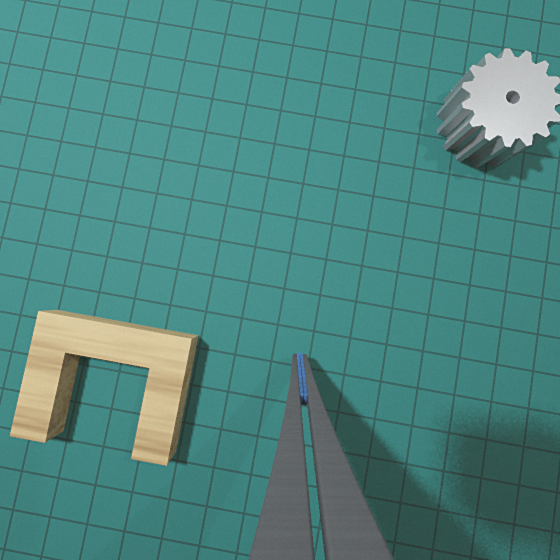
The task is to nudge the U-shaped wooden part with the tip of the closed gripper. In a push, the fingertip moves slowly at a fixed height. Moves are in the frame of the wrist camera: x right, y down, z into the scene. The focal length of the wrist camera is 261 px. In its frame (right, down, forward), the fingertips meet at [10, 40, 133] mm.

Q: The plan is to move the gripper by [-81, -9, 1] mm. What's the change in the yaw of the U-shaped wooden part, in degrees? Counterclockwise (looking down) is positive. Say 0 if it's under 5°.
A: 14

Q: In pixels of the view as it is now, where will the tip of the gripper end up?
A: [140, 339]

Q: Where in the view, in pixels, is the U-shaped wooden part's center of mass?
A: [111, 372]

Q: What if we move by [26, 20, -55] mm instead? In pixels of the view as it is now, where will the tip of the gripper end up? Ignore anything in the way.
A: [399, 479]

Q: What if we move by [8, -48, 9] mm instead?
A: [313, 265]
